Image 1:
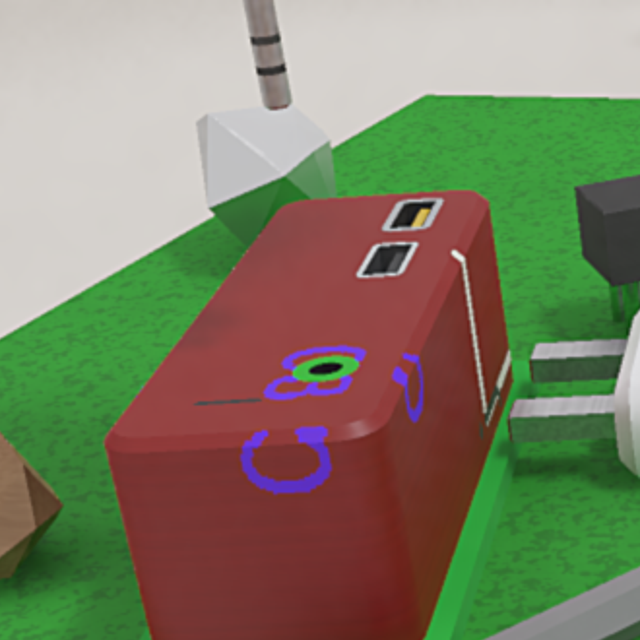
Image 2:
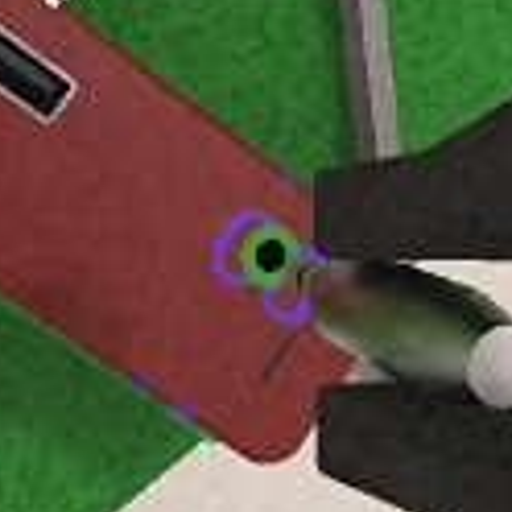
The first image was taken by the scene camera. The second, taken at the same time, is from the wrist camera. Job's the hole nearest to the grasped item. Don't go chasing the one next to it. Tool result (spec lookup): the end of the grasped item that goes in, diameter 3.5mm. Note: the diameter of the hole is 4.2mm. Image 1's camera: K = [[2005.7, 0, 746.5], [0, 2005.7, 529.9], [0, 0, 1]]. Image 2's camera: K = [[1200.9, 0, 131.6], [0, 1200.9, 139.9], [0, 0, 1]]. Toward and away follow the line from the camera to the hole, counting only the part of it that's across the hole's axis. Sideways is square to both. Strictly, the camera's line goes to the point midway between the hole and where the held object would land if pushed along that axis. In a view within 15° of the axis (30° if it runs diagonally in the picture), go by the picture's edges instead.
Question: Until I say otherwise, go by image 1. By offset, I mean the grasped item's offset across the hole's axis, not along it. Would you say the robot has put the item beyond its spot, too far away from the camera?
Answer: Yes
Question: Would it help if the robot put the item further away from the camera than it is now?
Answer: No
